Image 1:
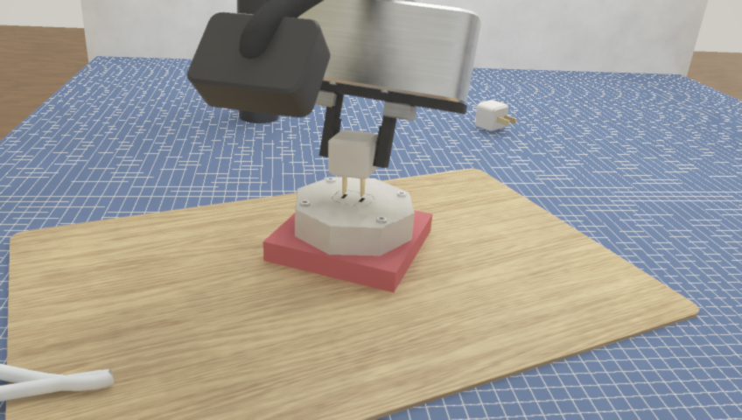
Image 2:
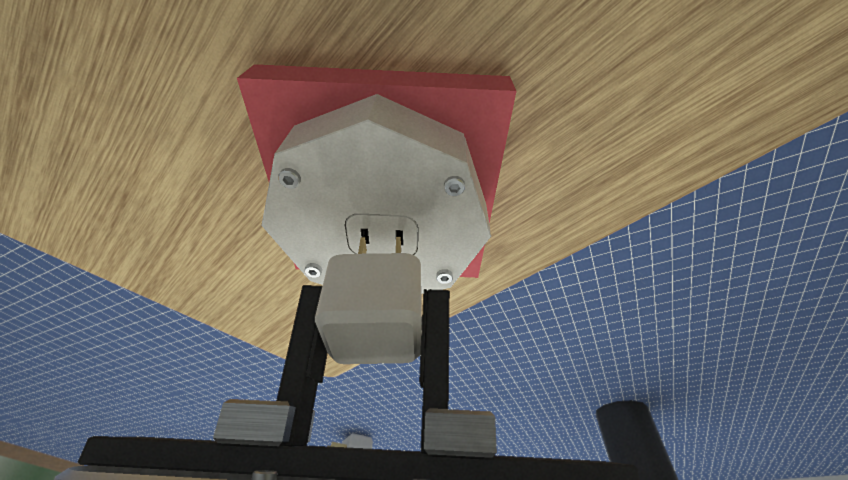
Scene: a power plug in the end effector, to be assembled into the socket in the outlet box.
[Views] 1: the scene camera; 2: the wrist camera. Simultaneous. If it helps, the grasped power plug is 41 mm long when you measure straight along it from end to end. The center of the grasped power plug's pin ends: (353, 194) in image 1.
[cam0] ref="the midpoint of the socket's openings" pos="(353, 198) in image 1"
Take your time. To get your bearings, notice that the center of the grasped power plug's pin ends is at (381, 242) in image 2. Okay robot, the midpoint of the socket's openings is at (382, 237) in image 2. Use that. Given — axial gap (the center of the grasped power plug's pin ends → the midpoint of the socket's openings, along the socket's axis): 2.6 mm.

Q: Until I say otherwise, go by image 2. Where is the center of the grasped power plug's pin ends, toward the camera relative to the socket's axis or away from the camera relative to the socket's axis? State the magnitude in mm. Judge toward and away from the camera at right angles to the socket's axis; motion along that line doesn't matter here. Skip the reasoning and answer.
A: 0 mm

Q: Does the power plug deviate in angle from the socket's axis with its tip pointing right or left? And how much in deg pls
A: Left, 3°

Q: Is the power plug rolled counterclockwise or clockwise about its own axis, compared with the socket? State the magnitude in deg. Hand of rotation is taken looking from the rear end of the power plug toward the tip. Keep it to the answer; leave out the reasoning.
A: Counterclockwise, 2°
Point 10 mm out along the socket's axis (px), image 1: (353, 184)
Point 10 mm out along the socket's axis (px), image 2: (378, 256)
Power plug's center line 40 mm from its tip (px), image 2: (371, 342)
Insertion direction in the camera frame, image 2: [0.03, -0.67, 0.74]
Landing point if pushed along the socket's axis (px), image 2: (382, 237)
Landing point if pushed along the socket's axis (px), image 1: (353, 197)
